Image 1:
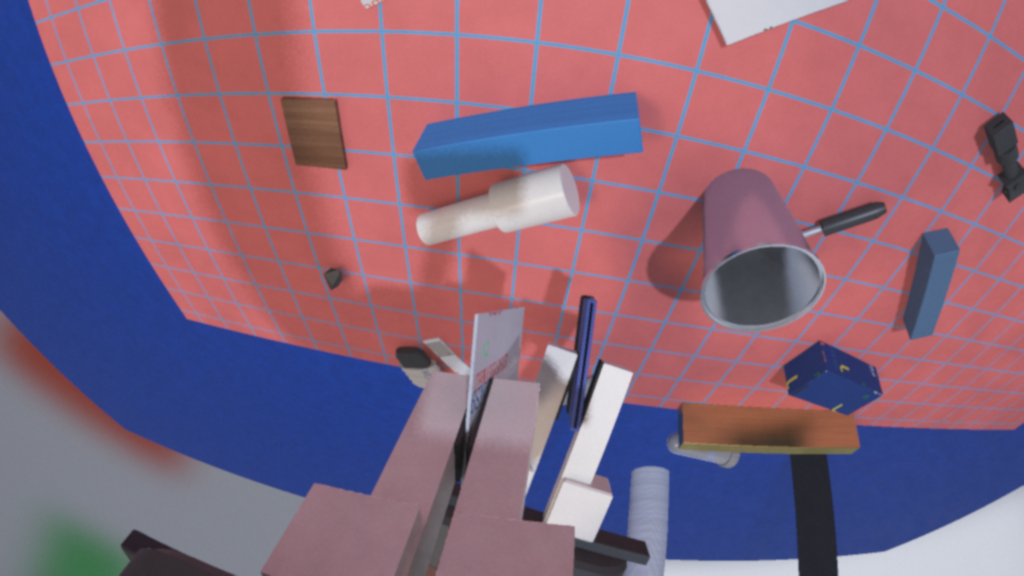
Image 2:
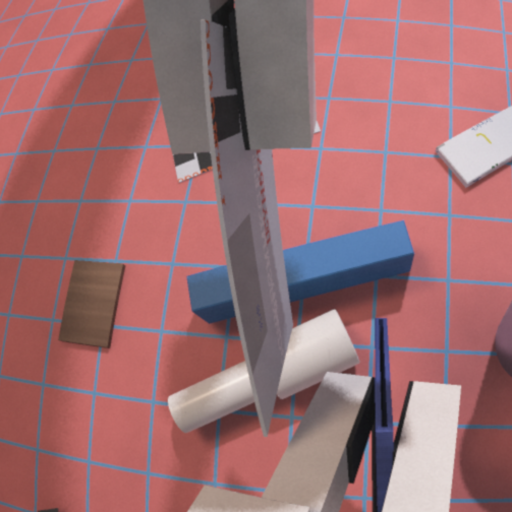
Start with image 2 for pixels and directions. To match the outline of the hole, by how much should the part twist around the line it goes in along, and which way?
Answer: Clockwise, 2°.
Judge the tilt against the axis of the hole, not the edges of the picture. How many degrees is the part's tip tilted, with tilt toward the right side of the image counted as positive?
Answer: 3°
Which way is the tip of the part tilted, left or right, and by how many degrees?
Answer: Right, 3 degrees
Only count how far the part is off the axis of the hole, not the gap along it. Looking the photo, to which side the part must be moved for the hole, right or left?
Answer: Right
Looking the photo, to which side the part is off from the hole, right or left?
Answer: Left
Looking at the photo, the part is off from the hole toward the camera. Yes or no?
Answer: Yes
